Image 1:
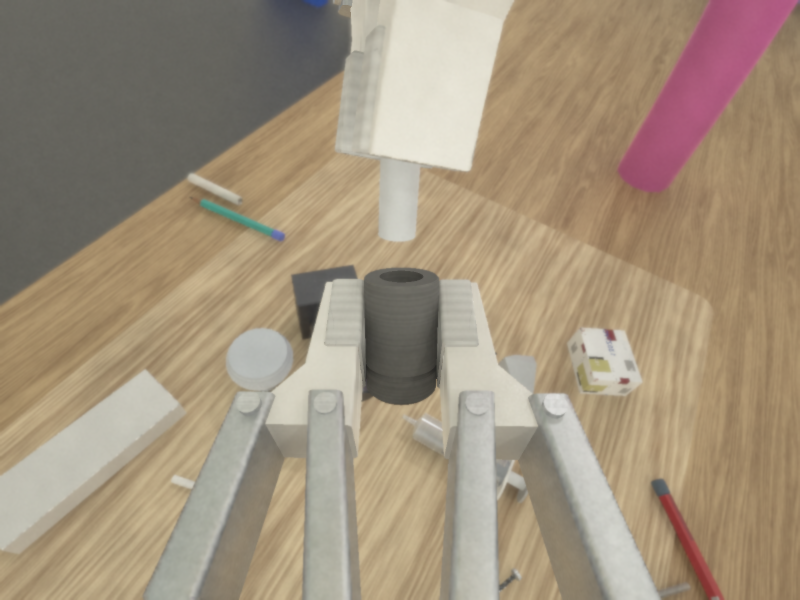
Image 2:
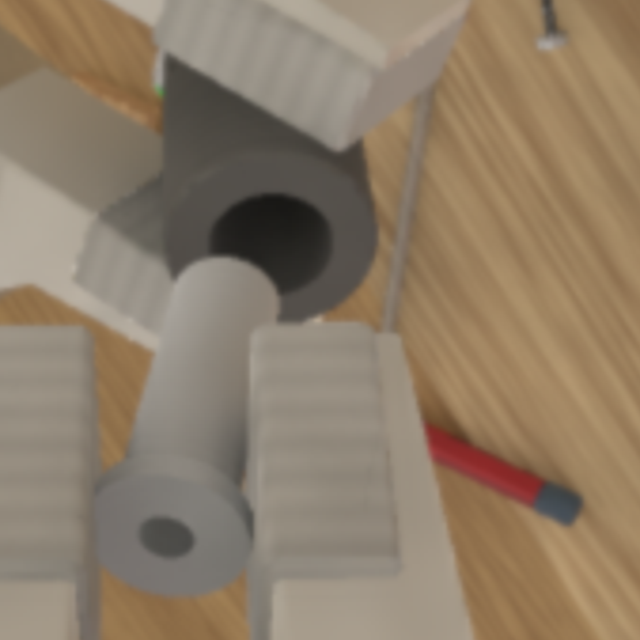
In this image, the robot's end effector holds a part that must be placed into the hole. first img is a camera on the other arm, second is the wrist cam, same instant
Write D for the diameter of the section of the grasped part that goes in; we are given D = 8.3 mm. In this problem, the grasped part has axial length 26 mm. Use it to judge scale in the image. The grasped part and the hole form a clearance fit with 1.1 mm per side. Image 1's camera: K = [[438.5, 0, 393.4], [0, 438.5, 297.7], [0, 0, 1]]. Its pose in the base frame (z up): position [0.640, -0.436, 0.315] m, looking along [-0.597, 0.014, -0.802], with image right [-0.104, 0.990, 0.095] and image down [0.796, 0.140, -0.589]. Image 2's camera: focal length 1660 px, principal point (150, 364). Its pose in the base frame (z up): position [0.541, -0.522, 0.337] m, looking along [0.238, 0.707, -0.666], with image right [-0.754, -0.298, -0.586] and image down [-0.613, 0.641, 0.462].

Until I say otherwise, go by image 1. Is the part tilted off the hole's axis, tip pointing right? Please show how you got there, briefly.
Tip at (396, 234)
10 mm back along its center line: (399, 190)
If it were straight, that would be at (396, 188)
The difference has a component of 2.2 px right
At about 4.68 px/mm, that's 2.2 / 4.68 = 0.5 mm
Its rear end leans asin(0.5 / 10) = 3° that way, so its tip points left
=> No
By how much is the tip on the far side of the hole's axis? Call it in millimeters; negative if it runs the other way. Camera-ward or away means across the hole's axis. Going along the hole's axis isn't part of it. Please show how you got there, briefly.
Image 1: tip at (396, 234), hole at (401, 276)
Image 2: tip at (225, 301), hole at (270, 245)
Let g be the gap along the axis, d the offset away from image 1's camera, and s the offset to the right in image 1
s ≈ -1.1 mm
In image 1 it looks 9.2 mm out along the axis: 0.96 g + 0.27 d = 9.2
In image 2 it looks -3.8 mm across the axis (right is positive): 0.92 d - 0.39 s = -3.8
Solving: g = 10.9 mm, d = -4.6 mm
=> -4.6
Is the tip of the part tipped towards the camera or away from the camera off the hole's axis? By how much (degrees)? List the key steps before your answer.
If it were straight, the part would be seen about 80° from end-on
It's seen about 70° from end-on
Its rear end leans 80 - 70 = 10° towards the camera, so its tip points away from the camera
=> Away, 10°
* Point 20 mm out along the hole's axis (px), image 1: (401, 190)
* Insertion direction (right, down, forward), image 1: [0.00, 0.95, 0.31]
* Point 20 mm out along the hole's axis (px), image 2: (284, 401)
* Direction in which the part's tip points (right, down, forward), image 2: [0.18, -0.62, 0.76]
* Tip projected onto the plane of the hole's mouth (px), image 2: (221, 222)
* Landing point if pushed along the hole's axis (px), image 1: (396, 281)
